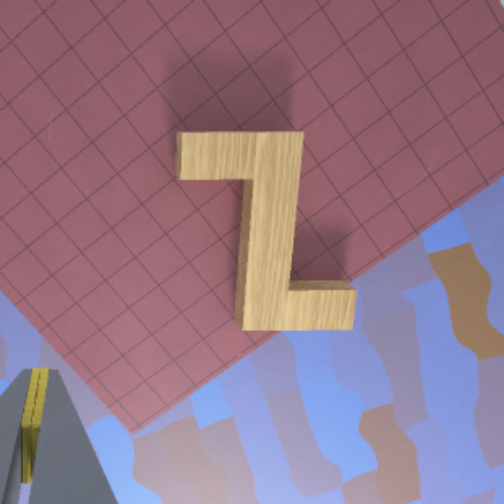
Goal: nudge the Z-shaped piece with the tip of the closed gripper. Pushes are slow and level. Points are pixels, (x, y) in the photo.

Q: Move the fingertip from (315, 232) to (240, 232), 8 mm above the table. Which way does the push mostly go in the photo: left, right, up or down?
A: left

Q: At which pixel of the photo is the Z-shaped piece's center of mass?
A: (266, 232)

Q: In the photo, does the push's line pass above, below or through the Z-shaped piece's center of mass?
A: Through it

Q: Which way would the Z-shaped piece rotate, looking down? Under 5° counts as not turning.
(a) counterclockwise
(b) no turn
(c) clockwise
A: b
